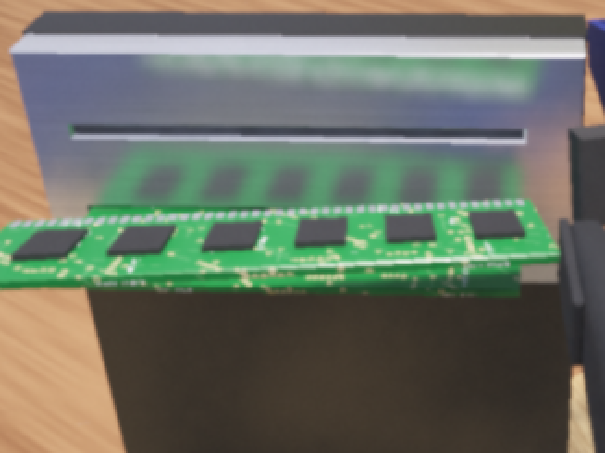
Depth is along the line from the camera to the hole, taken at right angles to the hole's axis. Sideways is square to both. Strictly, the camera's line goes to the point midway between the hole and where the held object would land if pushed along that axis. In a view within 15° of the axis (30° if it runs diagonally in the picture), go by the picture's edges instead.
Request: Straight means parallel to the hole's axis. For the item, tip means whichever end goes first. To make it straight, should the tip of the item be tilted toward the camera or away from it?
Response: The tip should be tilted 18° toward the camera.
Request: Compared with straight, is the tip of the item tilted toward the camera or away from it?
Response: The tip is tilted 18° away from the camera.
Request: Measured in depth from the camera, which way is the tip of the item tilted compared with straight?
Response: Away from the camera
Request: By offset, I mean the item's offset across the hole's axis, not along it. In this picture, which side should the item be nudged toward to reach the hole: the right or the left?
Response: It should be nudged toward the left.
